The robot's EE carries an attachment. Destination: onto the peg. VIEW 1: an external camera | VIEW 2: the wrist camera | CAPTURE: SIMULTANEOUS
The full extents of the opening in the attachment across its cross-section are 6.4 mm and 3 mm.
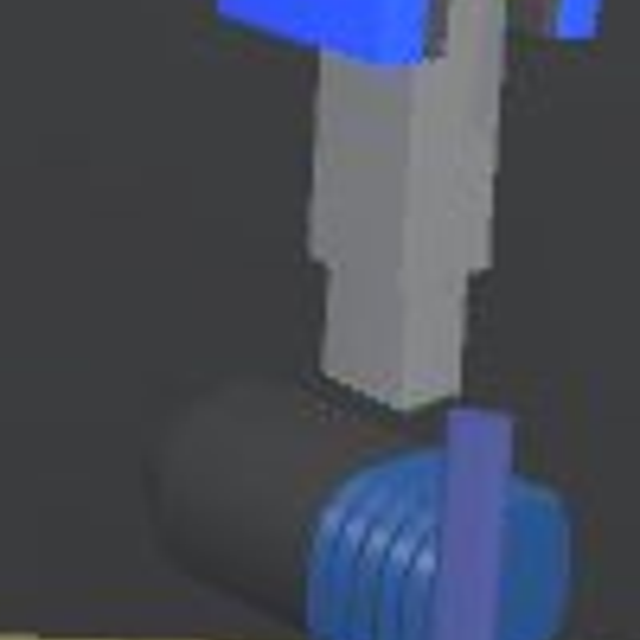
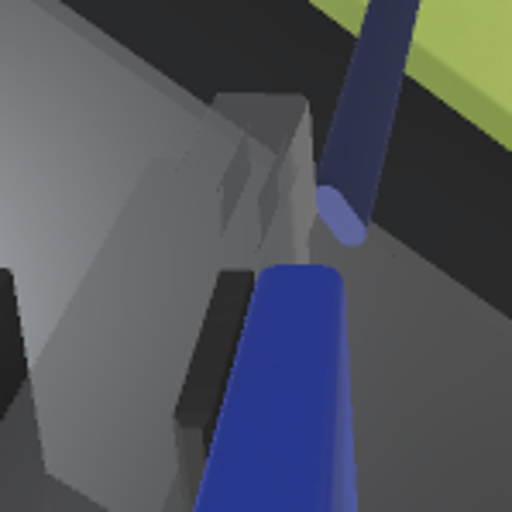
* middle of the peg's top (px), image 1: (480, 416)
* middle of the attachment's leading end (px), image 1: (390, 384)
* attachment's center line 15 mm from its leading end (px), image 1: (401, 220)
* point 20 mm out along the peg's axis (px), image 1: (499, 193)
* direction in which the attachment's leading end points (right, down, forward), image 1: [-0.08, 0.98, 0.20]
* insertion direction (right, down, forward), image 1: [-0.09, 0.99, 0.14]
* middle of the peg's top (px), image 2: (338, 216)
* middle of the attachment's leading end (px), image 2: (268, 153)
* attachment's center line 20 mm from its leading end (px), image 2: (202, 301)
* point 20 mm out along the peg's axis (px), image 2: (299, 361)
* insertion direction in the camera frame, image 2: [0.05, -0.49, 0.87]
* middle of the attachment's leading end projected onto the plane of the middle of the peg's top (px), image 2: (272, 141)
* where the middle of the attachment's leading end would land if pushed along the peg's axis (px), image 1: (388, 405)
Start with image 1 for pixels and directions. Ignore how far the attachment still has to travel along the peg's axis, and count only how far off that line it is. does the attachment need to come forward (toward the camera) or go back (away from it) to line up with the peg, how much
forward, 1.1 mm
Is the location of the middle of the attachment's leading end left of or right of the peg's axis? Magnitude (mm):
7.9 mm left
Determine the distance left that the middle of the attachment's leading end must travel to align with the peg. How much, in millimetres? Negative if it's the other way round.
-7.9
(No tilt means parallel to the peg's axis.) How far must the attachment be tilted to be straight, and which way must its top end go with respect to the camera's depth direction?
3 degrees, top end away from the camera
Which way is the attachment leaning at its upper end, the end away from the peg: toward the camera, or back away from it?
Toward the camera
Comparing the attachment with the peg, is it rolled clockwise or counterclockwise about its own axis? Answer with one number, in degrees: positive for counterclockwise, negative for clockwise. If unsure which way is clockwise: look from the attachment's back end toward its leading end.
-32
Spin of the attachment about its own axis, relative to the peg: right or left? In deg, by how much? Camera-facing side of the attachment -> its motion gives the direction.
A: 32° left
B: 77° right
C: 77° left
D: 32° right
A
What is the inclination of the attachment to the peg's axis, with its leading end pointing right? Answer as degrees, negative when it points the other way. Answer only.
1
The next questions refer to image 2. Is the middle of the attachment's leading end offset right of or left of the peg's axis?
left
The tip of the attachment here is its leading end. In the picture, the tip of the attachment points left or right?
right
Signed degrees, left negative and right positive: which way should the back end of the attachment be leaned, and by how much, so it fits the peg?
+2°
